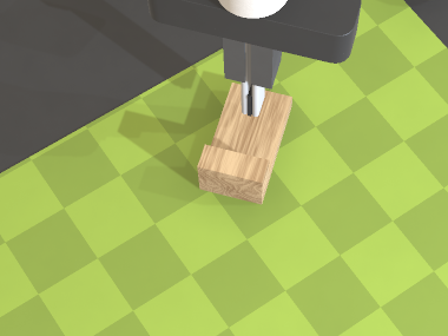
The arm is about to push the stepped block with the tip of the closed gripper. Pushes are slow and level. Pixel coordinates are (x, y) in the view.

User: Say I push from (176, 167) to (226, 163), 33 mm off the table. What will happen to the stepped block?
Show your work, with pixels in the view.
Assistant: In the view, it goes mostly right.
The center of mass is at (243, 149). Projected to the push's height, it's at (243, 136).
The push's line passes below the center of mass.
Pushing right, below the center of mass, turns it counterclockwise.
Answer: It slides, and turns counterclockwise by about 20° (seen from above).
